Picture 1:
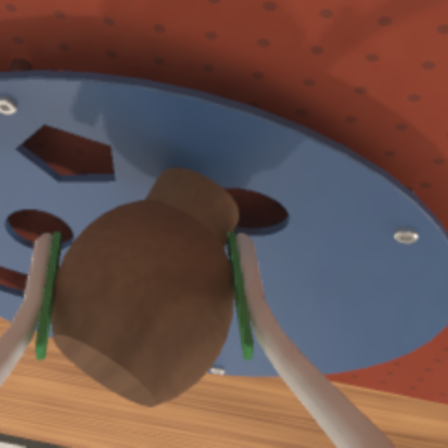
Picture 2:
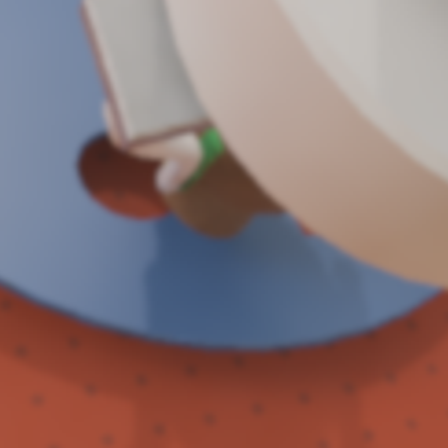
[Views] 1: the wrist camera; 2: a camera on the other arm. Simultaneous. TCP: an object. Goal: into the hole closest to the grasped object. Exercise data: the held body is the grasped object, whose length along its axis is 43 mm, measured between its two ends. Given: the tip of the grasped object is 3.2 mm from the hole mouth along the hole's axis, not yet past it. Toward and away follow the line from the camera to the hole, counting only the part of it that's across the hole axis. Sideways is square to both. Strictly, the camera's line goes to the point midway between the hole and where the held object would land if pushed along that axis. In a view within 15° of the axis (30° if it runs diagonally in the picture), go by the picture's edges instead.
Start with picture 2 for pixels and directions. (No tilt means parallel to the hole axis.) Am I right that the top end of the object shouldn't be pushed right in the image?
Yes

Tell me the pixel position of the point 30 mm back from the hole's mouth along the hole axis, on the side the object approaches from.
[170, 72]

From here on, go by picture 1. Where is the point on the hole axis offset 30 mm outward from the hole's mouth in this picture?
[226, 340]

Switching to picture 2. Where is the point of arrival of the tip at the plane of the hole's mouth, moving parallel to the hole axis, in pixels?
[196, 209]

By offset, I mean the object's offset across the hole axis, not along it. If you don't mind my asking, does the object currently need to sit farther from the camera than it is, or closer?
farther

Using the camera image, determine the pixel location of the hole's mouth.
[132, 172]

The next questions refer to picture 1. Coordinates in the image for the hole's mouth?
[240, 213]

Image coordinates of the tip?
[199, 195]

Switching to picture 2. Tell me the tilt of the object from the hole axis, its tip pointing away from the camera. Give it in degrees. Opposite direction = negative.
-12

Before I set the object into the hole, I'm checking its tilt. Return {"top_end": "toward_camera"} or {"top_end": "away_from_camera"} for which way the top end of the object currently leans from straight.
{"top_end": "away_from_camera"}

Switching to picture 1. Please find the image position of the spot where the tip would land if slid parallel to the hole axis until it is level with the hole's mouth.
[201, 183]

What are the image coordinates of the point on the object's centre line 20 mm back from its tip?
[158, 270]

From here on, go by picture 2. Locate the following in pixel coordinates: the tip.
[200, 199]
